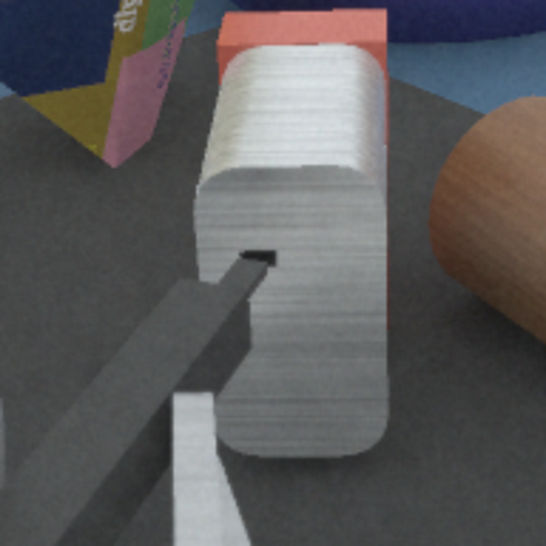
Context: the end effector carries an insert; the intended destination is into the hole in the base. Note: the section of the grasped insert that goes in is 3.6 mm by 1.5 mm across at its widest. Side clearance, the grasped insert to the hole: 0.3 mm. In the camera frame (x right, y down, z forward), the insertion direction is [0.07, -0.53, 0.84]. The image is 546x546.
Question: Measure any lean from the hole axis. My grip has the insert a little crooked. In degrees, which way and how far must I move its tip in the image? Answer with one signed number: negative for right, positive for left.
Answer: 17°

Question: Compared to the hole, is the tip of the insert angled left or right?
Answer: Right.

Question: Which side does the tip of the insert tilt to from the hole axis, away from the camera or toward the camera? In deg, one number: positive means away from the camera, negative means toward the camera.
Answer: -3

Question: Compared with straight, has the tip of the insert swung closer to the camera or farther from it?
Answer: closer

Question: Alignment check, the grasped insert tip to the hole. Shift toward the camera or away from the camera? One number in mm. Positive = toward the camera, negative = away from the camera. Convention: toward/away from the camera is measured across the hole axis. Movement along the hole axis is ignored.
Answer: -5

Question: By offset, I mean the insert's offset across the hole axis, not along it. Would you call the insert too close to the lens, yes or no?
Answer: Yes

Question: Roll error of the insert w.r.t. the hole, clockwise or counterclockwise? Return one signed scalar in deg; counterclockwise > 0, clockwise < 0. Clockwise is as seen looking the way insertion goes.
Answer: 0

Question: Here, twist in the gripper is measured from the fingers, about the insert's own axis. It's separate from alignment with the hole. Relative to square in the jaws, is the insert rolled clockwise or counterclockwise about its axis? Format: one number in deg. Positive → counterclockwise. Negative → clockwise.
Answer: 5

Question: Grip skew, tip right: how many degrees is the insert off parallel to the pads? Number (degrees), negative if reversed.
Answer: 24

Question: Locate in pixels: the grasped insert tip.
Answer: [253, 265]

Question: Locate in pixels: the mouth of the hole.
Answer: [258, 259]

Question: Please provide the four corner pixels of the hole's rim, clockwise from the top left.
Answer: [240, 252], [275, 251], [275, 266], [241, 266]

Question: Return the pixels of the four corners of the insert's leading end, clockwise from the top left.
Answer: [237, 257], [267, 262], [268, 273], [238, 269]

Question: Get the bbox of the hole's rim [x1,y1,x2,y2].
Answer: [240, 251, 275, 266]

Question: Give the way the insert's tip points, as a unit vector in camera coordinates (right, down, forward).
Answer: [0.37, -0.51, 0.78]

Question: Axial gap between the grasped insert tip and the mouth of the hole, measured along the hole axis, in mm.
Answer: 10 mm

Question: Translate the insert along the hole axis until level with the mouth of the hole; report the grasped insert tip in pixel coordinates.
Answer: [258, 225]

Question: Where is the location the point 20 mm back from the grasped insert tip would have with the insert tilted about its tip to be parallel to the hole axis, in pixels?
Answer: [239, 362]
